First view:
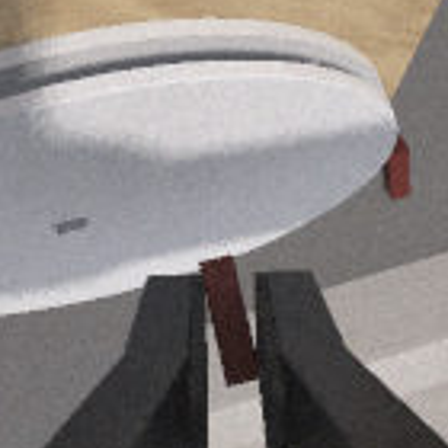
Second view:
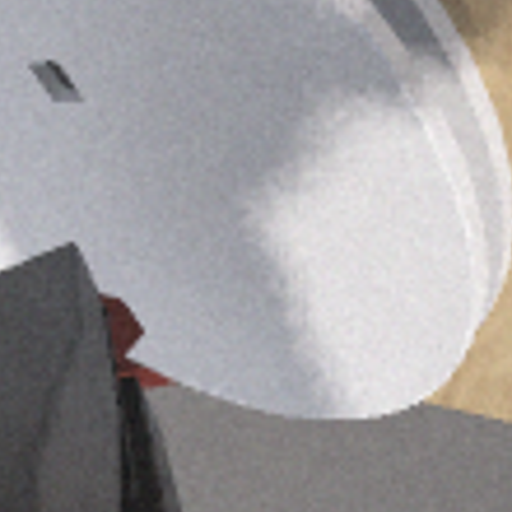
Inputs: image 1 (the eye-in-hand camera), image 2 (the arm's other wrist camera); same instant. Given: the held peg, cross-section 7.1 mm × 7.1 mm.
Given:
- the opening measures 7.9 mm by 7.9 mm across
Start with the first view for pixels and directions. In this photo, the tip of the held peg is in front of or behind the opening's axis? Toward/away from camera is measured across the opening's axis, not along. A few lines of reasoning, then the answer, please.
The first view: leading end at [215, 260], opening at [71, 225]
The second view: leading end at [120, 312], opening at [55, 83]
Let g be the gap along the axis, d the offset away from the first view's camera, and s the offset to the right in the first view
s ≈ 28.4 mm
In the first view it looks 13.8 mm out along the axis: 0.95 g + 0.31 d - 0.03 s = 13.8
In the second view it looks 29.7 mm across the axis (right is positive): -0.44 d + 0.9 s = 29.7
Solving: g = 18.5 mm, d = -9.4 mm
Answer: in front

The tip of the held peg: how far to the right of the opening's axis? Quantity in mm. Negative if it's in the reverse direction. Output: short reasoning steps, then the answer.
Leading end at [215, 260], opening at [71, 225]
Gap along the axis ≈ 18.4 mm
Pushed straight in, it lands at [193, 181]
Its miss has a component of 128.8 px to the right
Scale that way ≈ 4.53 px/mm
Offset = 128.8 / 4.53 = 28.4 mm
Answer: 28.4

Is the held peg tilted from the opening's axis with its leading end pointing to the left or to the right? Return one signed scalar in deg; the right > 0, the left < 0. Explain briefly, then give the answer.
Leading end at [215, 260]
20 mm back along its center line: [238, 356]
If it were straight, that would be at [242, 354]
The difference has a component of 3.9 px to the left
At about 4.93 px/mm, that's 3.9 / 4.93 = 0.8 mm
Its tail end leans asin(0.8 / 20) = 2° that way, so its leading end points to the right
Answer: 2
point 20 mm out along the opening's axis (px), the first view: [89, 311]
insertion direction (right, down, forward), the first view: [-0.27, -0.90, 0.34]
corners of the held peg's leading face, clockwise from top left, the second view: [93, 291], [123, 299], [147, 334], [117, 325]
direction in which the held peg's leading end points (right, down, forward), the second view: [0.66, -0.64, 0.39]
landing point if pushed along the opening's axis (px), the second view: [188, 223]
